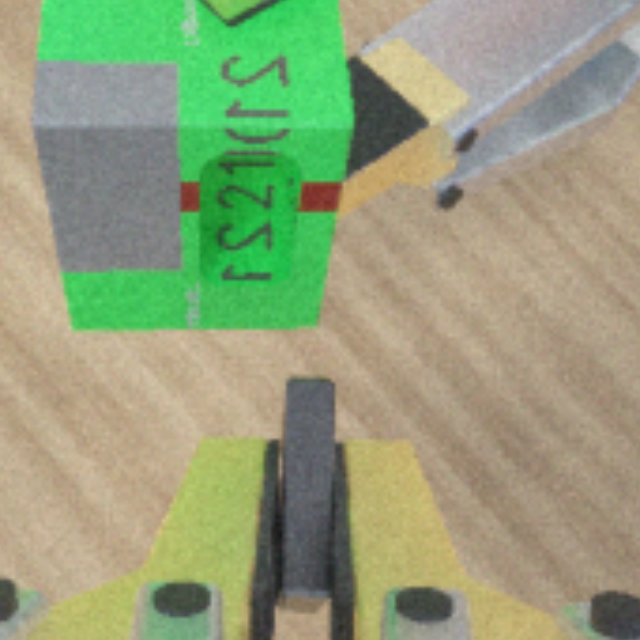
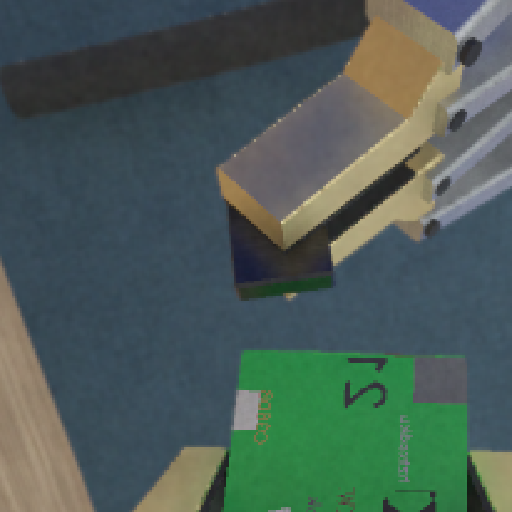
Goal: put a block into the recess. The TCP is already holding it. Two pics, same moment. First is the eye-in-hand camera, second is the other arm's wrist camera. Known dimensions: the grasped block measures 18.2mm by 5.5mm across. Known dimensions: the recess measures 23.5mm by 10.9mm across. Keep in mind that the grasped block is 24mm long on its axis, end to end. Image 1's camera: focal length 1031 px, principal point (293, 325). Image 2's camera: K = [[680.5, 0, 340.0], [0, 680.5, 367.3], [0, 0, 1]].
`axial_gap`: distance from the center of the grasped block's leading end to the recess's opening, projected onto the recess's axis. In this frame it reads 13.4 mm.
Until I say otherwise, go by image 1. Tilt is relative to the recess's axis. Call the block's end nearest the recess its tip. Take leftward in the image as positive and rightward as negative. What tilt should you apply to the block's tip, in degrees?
5°
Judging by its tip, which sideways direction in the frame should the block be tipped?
Left
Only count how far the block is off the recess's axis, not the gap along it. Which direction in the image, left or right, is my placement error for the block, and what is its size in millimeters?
Right, 5 mm
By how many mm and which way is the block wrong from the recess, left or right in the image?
5 mm right
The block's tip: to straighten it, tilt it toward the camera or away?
Away, by 12°.
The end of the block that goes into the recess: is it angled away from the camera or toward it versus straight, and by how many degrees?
Toward the camera, 12°
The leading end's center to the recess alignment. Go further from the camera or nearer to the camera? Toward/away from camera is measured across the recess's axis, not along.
nearer
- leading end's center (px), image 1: (306, 398)
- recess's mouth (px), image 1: (248, 226)
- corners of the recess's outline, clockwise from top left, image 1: (199, 154), (304, 154), (288, 285), (199, 286)
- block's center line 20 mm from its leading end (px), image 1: (303, 570)
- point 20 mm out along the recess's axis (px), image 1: (255, 381)
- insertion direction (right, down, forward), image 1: [-0.06, -0.84, 0.54]
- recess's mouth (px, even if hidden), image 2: (371, 373)
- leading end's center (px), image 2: (285, 288)
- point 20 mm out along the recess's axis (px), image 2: (376, 276)
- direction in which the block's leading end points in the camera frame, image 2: [0.14, 0.89, -0.43]
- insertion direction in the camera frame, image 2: [-0.06, 0.93, -0.36]
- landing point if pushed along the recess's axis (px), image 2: (279, 356)
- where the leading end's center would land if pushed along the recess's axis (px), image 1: (299, 305)
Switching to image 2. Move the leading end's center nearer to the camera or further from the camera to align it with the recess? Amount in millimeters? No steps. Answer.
further, 5 mm
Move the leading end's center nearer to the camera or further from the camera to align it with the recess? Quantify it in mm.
further, 5 mm
